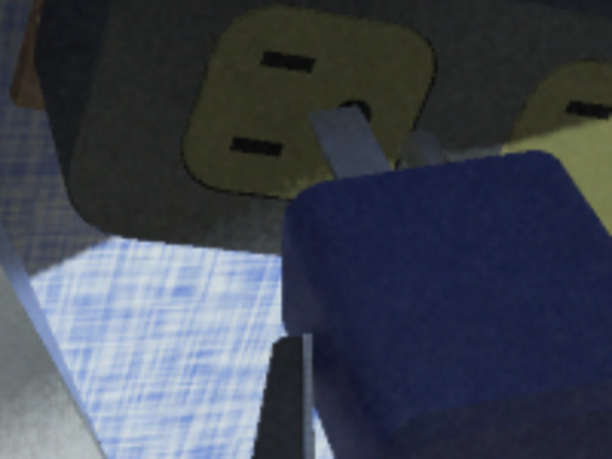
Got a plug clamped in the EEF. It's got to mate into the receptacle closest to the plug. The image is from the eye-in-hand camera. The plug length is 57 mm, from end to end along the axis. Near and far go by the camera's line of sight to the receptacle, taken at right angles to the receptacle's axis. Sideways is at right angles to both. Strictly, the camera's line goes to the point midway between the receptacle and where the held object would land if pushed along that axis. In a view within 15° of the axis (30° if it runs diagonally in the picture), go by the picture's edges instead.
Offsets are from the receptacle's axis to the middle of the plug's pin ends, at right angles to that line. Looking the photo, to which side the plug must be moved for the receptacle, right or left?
Left
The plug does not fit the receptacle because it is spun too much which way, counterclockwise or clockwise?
counterclockwise
